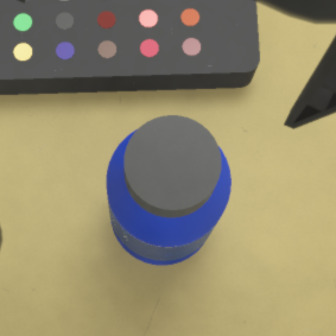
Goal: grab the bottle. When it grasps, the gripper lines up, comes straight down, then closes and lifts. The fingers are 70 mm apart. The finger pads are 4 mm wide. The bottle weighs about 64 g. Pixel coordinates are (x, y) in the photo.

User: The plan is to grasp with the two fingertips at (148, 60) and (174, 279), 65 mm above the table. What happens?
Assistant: It's held firmly, and lifts cleanly.
